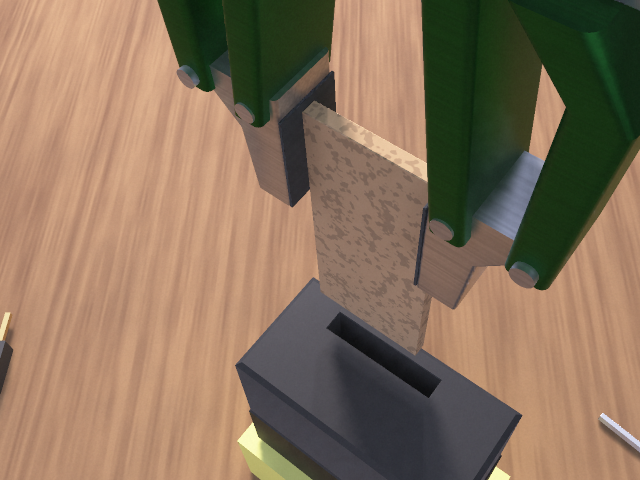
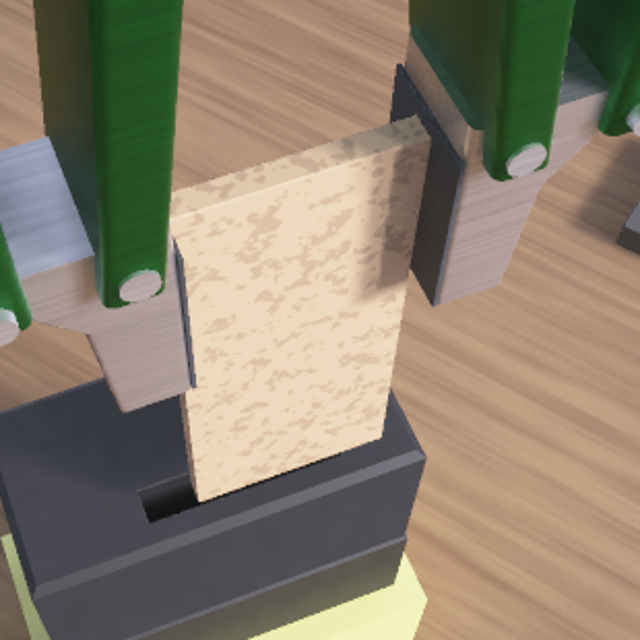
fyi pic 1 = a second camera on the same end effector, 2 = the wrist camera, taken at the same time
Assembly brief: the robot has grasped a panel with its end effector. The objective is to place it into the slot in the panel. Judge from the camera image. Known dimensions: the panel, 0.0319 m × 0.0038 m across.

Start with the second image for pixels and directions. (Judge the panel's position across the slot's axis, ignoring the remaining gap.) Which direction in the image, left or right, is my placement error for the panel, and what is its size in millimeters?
Right, 7.9 mm

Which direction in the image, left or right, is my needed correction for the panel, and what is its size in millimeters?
Left, 7.9 mm

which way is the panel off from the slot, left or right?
right

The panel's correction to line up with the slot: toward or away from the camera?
Away

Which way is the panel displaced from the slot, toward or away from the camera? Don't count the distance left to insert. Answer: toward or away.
toward

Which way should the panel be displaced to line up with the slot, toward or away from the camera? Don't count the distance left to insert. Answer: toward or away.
away
